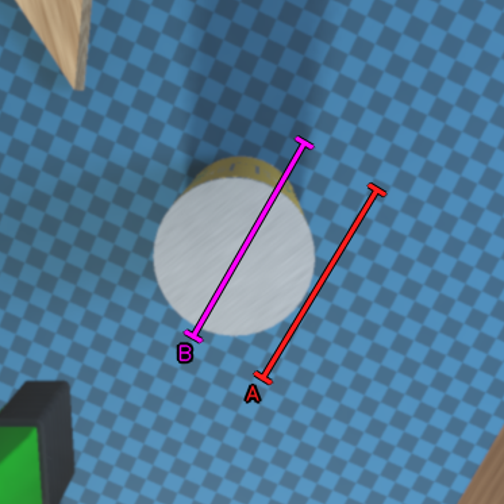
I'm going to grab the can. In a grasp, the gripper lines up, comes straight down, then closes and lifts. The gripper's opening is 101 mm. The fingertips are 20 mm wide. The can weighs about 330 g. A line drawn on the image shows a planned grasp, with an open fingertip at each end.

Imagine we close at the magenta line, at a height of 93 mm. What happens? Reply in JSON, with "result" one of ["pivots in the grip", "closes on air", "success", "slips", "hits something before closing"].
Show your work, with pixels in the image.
Open fingertips: [193, 336] and [304, 142]
Way in: clear.
The fingers overlap it by 29 mm from their tips.
Width at the pads: 65 mm
Once gripped, the pads press on it head-on.
Weight: about 330 g
Center of mass: [237, 232], 4 mm horizontally from the middle of where it's gripped
The pads can hold that.
Answer: {"result": "success"}
